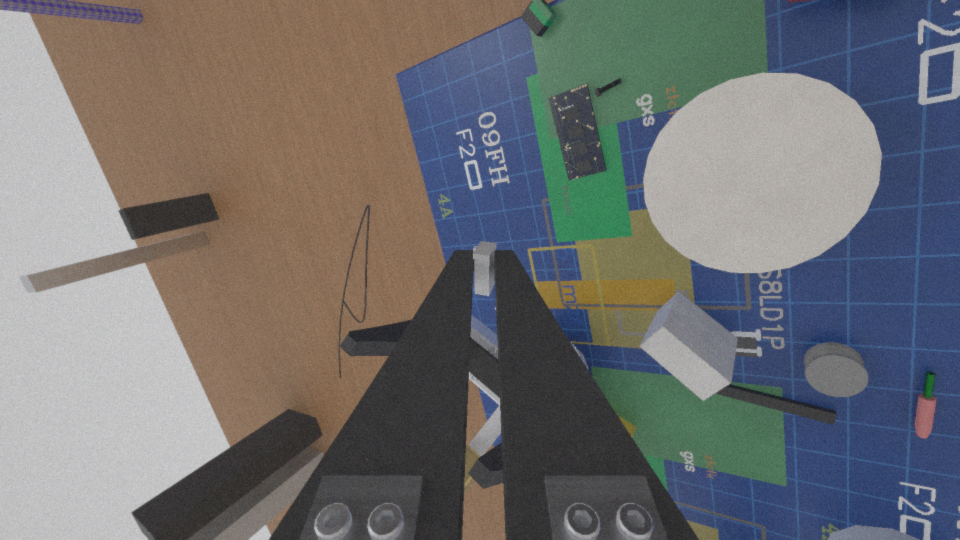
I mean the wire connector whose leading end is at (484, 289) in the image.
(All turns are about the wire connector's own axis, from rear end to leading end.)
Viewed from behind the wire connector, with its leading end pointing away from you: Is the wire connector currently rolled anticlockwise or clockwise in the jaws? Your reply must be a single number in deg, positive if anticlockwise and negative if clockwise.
-15
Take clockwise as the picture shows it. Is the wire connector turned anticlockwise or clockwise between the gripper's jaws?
clockwise
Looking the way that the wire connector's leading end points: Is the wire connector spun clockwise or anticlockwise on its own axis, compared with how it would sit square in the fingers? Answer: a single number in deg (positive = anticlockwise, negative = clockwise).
-15
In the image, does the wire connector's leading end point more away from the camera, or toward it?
away
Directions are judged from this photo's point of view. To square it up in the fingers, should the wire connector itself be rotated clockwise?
no
